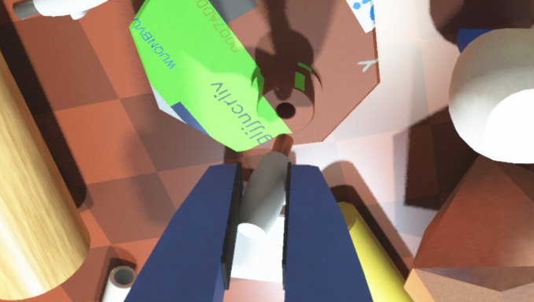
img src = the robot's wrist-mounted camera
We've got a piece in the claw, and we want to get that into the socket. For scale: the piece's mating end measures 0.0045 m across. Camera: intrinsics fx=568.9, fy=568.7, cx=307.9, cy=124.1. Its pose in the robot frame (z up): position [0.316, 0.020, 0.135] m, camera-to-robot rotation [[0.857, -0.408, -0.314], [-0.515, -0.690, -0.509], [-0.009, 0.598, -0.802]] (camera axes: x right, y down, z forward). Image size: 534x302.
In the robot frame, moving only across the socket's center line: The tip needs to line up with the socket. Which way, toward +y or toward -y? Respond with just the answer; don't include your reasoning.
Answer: +y

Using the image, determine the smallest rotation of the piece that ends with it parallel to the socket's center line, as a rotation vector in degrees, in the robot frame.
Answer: [-4, 19, 0]

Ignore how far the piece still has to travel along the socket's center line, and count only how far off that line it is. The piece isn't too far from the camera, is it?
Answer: Yes, it is.

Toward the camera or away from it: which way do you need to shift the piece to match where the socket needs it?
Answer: Toward

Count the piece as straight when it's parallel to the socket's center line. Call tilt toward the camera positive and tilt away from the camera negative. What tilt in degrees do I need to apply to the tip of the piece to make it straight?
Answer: -14°

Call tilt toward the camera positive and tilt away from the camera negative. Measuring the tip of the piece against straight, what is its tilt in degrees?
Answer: +14°

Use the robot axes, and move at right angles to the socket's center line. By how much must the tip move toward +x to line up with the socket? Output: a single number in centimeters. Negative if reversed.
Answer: 0.16

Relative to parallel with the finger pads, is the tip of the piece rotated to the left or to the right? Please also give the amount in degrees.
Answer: 14° right

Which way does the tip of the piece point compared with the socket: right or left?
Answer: Right

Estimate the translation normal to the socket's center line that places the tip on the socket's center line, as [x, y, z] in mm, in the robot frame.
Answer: [1.6, 3.0, 0.0]

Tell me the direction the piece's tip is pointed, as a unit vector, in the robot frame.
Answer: [0.32, 0.07, -0.94]

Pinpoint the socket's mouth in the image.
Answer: (285, 110)

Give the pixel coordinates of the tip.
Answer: (285, 139)

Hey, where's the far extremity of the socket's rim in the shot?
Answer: (284, 118)

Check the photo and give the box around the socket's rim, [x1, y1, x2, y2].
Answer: [275, 102, 295, 118]

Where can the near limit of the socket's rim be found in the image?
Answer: (286, 102)

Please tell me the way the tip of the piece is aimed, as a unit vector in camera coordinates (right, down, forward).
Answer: [0.25, -0.74, 0.62]

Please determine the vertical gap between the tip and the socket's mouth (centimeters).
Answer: 0.74

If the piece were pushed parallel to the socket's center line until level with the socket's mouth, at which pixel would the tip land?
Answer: (286, 121)

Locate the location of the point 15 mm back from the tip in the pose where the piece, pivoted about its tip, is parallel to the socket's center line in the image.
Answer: (282, 180)
